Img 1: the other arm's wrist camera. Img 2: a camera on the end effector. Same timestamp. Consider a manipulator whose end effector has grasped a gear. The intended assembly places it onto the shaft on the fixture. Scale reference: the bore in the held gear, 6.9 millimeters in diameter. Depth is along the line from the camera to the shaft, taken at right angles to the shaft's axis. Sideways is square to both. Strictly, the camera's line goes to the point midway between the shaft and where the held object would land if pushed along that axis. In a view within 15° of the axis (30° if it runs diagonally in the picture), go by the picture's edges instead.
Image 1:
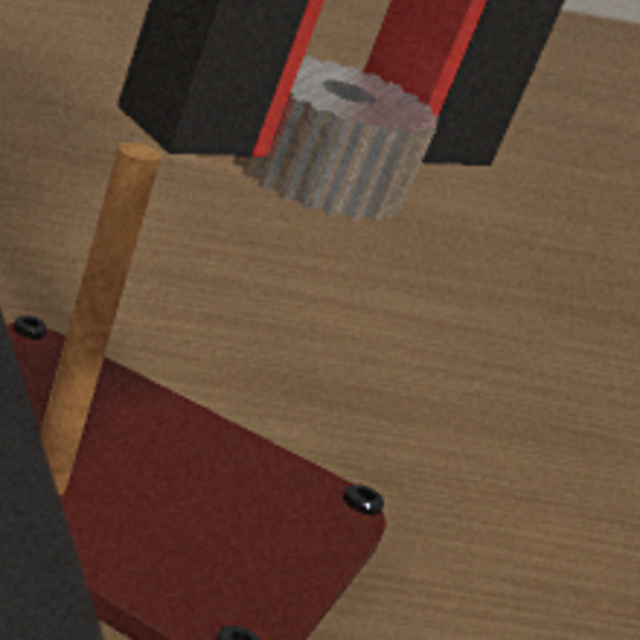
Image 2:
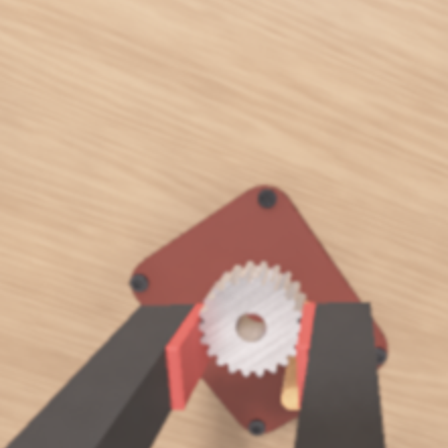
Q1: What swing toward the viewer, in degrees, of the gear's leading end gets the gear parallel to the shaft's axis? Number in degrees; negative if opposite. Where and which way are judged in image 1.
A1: 2

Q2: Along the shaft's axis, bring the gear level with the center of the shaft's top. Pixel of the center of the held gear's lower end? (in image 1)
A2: [291, 246]

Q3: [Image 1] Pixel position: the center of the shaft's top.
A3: [139, 151]

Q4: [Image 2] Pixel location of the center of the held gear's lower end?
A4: [258, 308]

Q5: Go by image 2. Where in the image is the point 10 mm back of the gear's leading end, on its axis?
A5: [252, 323]

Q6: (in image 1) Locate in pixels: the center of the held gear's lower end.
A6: [315, 177]

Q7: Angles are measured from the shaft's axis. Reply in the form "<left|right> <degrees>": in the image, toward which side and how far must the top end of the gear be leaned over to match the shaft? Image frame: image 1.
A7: left 2

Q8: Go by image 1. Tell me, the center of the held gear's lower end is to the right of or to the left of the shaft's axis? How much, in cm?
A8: right, 2.40 cm

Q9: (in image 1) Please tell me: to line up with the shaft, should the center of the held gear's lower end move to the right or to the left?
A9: left

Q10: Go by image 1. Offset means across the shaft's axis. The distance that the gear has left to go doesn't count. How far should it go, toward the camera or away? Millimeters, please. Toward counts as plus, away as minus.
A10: -19.6 mm

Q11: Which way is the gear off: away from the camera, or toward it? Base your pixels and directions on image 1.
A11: toward

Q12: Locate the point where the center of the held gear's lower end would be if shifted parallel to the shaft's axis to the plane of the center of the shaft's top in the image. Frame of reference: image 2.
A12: [263, 292]

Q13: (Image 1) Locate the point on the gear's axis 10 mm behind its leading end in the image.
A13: [341, 110]

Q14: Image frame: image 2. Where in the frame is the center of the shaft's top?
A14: [293, 399]

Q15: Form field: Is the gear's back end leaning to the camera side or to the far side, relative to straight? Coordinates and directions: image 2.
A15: The back end leans 3° to the camera side.
